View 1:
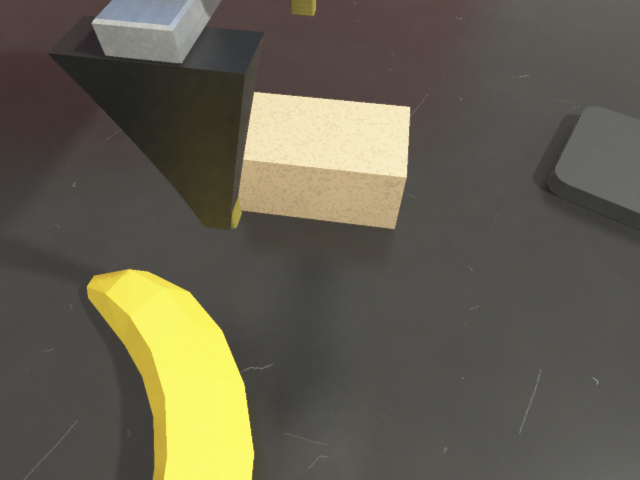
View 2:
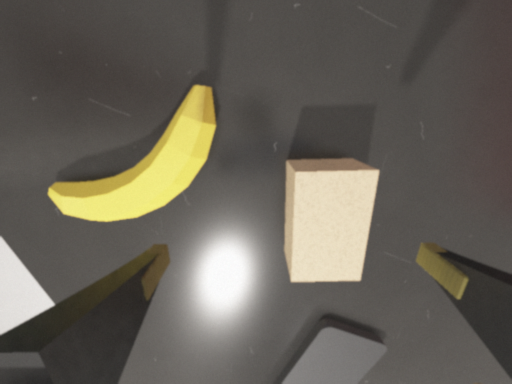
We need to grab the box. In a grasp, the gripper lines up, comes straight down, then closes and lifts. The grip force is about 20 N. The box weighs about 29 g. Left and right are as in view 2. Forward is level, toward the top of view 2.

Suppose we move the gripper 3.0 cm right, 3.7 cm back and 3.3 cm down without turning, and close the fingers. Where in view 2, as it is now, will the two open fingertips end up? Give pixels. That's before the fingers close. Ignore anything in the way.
[246, 271] and [412, 270]

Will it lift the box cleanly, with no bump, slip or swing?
No

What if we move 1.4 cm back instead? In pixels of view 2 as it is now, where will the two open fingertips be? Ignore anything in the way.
[174, 280] and [409, 279]

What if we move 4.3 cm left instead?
[63, 253] and [311, 252]
